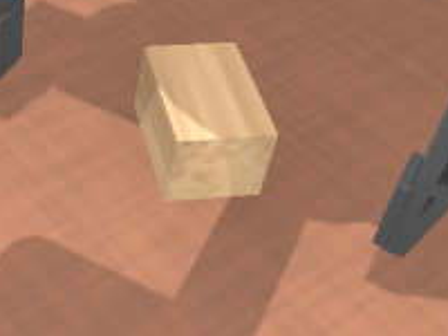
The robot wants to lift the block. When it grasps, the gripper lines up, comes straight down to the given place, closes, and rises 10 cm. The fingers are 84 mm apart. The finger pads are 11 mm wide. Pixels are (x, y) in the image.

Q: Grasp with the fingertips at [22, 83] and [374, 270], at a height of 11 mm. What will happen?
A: A finger catches its edge, and pushes it aside.
